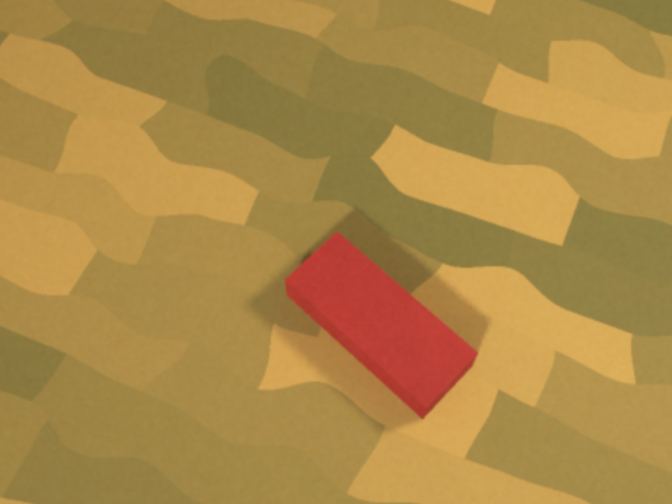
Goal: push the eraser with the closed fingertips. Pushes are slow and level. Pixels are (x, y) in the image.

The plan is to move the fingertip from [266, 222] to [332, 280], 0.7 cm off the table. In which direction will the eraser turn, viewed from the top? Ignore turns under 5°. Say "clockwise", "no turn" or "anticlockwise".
no turn
